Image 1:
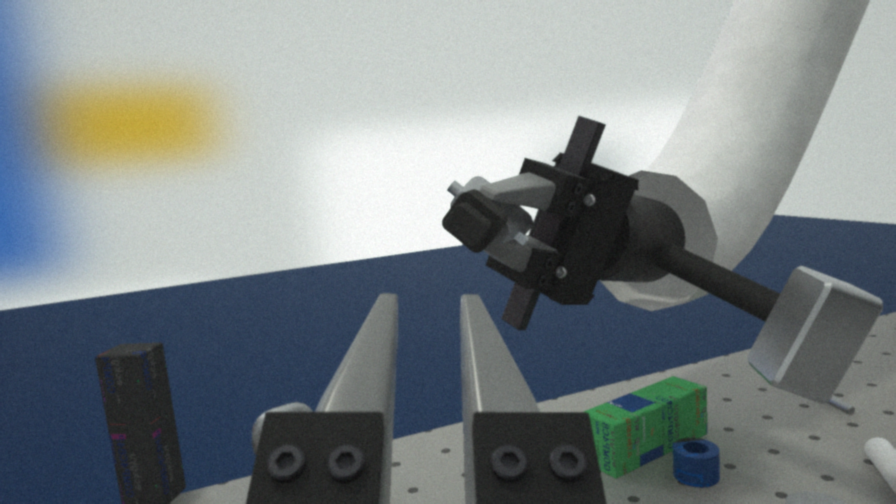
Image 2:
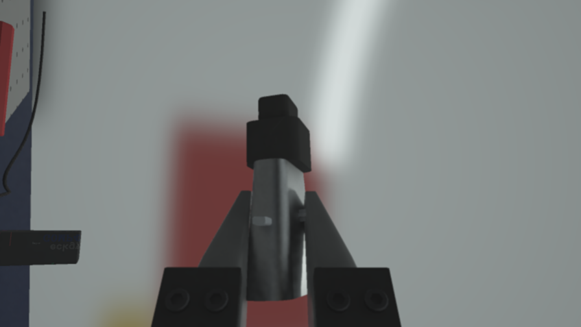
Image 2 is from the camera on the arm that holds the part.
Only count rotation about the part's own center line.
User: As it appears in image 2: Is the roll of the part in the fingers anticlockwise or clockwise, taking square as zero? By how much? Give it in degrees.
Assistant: Anticlockwise, 18 degrees
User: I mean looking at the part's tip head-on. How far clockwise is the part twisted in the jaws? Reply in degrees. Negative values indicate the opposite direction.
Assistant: 18
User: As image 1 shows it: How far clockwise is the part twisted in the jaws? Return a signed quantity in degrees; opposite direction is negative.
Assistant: 18
